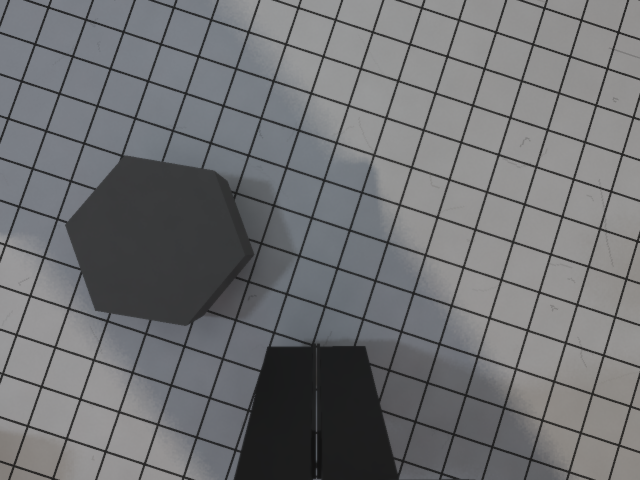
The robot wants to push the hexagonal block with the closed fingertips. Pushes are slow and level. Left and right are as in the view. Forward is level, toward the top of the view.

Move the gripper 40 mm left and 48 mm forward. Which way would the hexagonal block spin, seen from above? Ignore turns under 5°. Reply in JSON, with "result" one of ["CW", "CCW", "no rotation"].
{"result": "CCW"}
